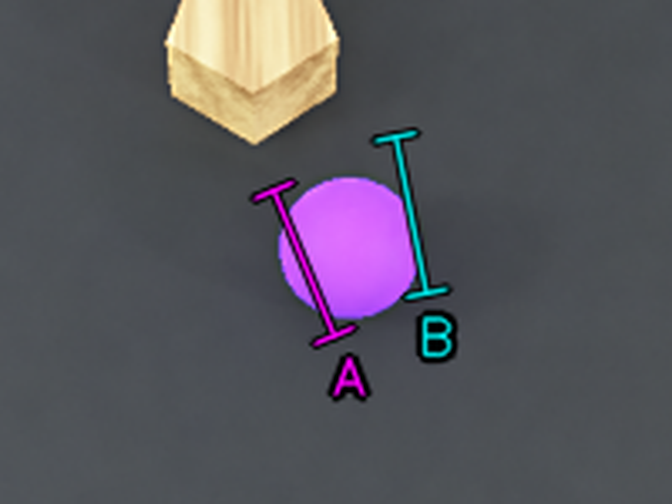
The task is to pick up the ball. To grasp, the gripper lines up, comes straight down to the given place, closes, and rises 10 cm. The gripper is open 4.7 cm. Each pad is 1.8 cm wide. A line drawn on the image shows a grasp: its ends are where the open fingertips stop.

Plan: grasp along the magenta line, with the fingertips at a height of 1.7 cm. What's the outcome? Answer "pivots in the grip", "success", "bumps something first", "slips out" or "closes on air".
success
